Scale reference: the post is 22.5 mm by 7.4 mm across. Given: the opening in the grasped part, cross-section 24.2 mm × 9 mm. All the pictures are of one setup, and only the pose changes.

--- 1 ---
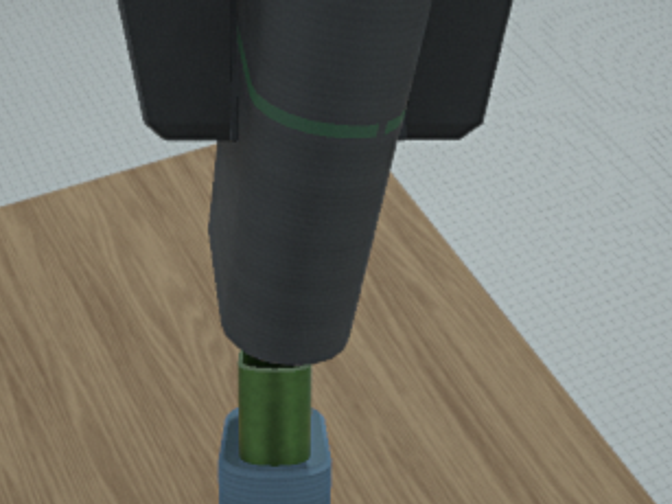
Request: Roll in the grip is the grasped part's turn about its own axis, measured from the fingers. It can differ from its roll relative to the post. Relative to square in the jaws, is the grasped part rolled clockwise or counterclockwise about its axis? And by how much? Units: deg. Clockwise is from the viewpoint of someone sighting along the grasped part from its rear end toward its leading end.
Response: clockwise, 1 degree
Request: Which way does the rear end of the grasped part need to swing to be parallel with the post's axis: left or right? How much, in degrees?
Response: left, 8 degrees
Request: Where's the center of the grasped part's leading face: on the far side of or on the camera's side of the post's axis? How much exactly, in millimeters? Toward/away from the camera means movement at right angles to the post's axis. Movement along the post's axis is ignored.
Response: camera's side, 2.6 mm
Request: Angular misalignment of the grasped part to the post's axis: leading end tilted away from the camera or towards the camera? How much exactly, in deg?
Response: away, 25 degrees

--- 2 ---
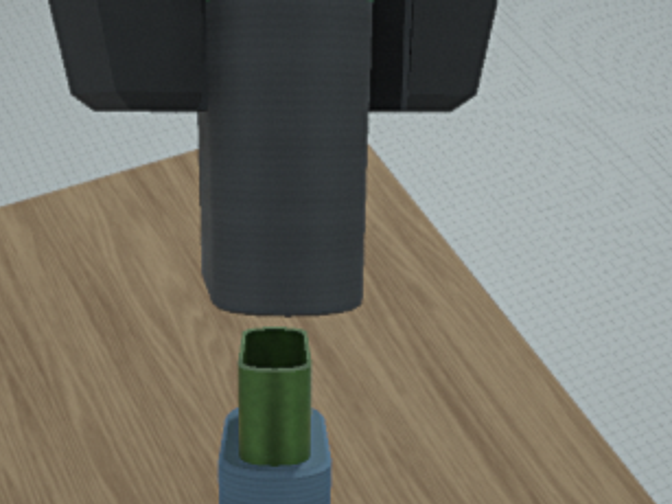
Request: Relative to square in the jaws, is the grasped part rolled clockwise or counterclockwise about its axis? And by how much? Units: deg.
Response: clockwise, 18 degrees
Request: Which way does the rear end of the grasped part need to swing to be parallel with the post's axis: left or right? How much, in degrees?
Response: 0 degrees
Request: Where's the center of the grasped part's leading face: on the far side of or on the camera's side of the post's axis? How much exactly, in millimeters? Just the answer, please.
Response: camera's side, 14.1 mm
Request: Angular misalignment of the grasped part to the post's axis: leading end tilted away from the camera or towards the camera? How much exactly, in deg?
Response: 0 degrees

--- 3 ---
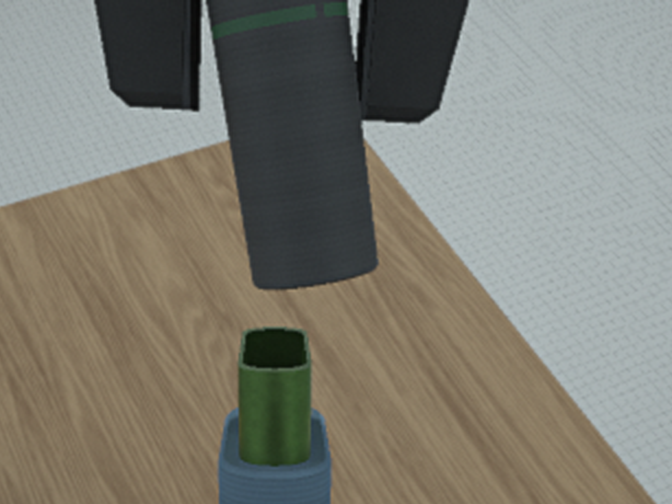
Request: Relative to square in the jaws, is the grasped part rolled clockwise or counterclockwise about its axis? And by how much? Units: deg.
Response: 0 degrees
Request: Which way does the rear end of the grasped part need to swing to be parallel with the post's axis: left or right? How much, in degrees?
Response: right, 9 degrees
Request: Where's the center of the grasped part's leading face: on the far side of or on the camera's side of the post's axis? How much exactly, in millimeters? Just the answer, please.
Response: far side, 2.6 mm
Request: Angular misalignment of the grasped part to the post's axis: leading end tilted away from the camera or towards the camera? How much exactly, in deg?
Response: 0 degrees

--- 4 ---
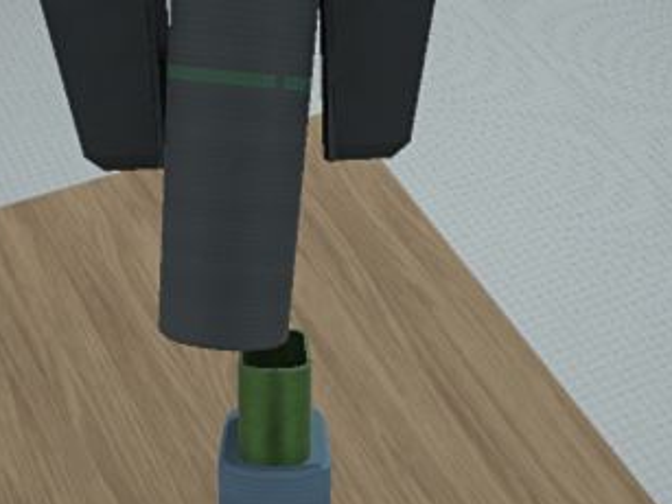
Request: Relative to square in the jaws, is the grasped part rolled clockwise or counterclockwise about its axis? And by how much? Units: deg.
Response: 0 degrees
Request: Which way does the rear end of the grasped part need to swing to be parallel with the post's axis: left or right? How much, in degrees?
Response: left, 5 degrees
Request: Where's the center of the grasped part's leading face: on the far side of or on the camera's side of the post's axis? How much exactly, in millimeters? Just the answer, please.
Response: camera's side, 1.8 mm
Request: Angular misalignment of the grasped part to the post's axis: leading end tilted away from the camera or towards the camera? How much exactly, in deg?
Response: away, 3 degrees

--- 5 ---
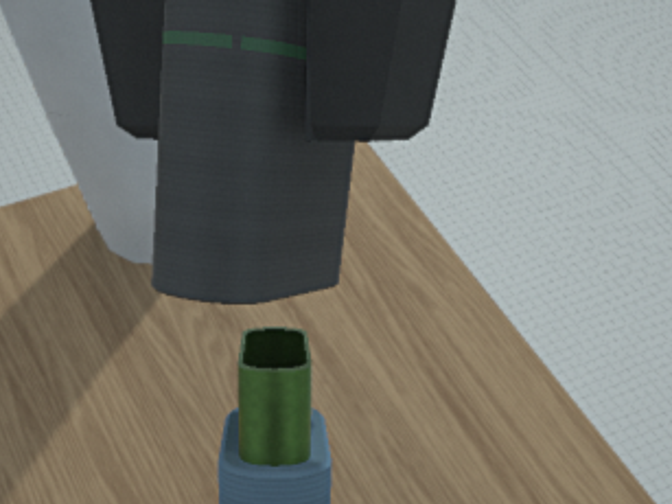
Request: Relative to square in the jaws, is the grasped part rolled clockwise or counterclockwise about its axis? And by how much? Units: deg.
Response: 0 degrees
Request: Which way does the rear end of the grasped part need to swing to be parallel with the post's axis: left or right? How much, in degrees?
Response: left, 6 degrees
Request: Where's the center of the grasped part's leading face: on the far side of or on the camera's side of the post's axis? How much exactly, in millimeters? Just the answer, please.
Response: far side, 3.8 mm
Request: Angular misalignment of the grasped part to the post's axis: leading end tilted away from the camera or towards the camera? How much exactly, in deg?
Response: 0 degrees

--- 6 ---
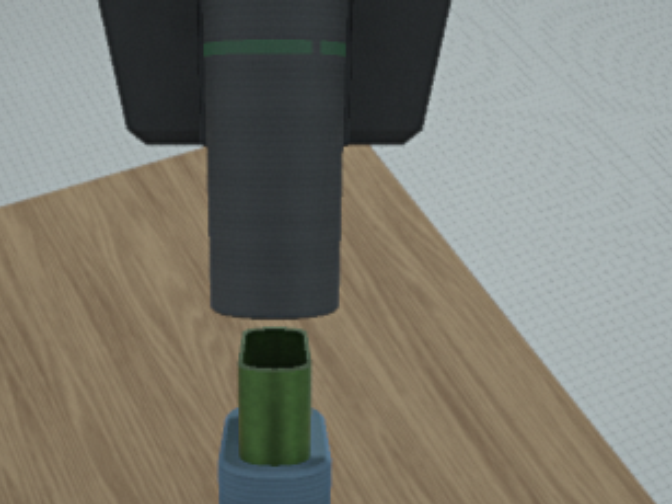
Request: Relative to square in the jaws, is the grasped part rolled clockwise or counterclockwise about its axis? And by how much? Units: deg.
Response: 0 degrees
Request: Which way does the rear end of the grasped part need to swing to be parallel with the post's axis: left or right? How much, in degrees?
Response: 0 degrees
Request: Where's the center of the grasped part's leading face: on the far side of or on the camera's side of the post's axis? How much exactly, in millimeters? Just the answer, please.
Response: 0.0 mm
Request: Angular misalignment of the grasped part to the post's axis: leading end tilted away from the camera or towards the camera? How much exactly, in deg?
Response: 0 degrees

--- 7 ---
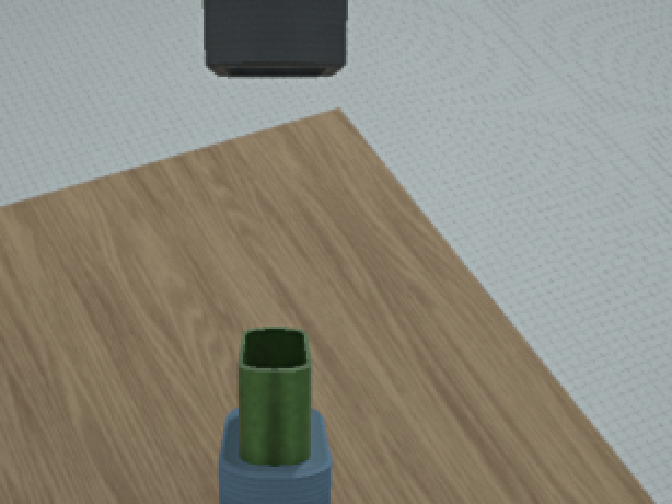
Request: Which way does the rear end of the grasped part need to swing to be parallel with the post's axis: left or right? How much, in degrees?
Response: 0 degrees
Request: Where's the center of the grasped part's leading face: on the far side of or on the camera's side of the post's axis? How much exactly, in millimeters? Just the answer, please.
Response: camera's side, 0.7 mm
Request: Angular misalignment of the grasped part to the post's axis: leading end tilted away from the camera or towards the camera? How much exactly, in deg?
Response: 0 degrees

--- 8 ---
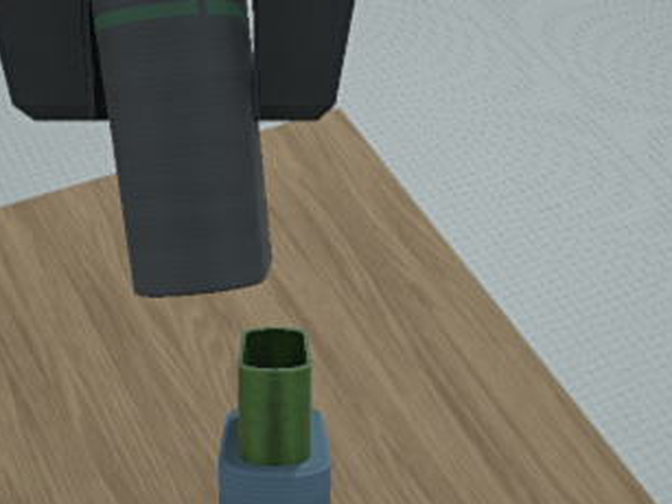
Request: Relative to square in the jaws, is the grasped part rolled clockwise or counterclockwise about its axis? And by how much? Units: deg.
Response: clockwise, 2 degrees
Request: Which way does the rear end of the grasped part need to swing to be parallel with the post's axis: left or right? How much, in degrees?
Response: right, 6 degrees
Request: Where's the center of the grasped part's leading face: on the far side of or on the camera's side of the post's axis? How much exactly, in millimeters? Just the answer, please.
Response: camera's side, 2.2 mm
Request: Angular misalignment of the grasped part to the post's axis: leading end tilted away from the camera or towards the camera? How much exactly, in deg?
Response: towards, 2 degrees
